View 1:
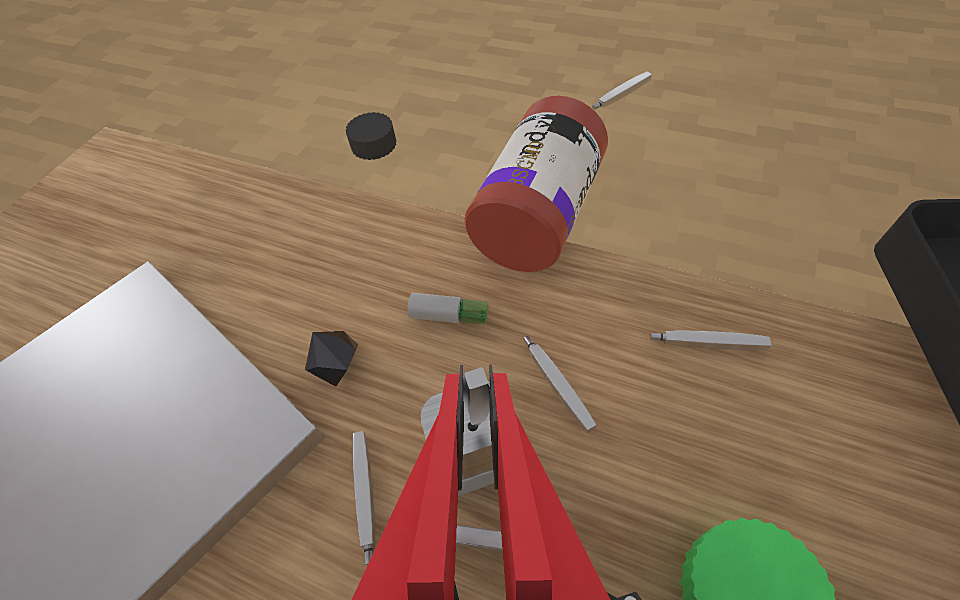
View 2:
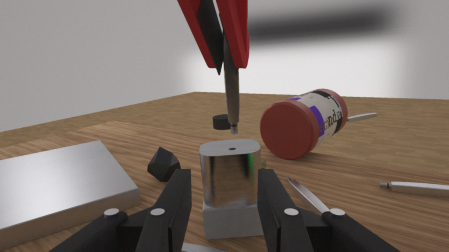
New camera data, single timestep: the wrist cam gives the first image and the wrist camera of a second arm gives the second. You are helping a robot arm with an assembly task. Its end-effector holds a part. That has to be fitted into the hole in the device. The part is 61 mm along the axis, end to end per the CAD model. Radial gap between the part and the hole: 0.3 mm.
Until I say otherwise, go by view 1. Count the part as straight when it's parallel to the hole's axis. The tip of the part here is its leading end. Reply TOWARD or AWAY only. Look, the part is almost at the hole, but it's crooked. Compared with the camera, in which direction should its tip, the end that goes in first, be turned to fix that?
TOWARD
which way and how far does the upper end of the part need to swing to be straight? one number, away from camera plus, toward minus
+11°
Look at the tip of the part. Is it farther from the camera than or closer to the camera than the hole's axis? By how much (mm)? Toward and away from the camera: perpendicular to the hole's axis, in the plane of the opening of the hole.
2.1 mm closer
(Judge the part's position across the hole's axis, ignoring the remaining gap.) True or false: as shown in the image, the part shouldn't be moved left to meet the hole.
False
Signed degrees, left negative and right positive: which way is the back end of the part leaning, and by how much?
+2°
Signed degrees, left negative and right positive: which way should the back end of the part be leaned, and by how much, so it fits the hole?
-2°
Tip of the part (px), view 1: [476, 420]
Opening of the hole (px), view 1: [472, 426]
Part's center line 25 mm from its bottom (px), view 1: [476, 406]
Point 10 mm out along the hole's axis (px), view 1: [470, 416]
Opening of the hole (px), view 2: [232, 148]
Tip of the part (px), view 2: [234, 133]
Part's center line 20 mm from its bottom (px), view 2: [232, 99]
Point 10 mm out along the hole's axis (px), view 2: [231, 132]
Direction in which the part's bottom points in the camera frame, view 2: [0.06, 0.90, 0.43]
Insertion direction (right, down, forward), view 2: [0.07, 0.97, 0.25]
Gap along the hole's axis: 10.2 mm
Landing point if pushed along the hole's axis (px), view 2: [235, 150]
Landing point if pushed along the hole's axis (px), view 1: [478, 430]
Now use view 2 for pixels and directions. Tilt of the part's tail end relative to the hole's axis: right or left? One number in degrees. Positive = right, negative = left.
1
